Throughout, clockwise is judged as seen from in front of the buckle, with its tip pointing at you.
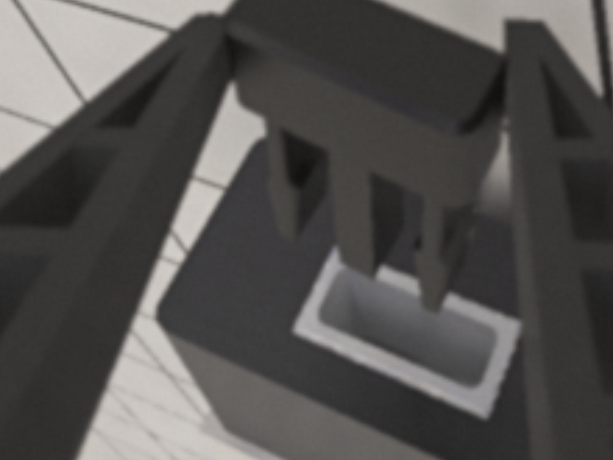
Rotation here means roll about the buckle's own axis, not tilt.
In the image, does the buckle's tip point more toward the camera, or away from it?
away
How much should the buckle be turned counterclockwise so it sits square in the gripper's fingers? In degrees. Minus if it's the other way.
-25.6
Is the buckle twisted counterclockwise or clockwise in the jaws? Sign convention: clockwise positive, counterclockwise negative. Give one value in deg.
-25.6
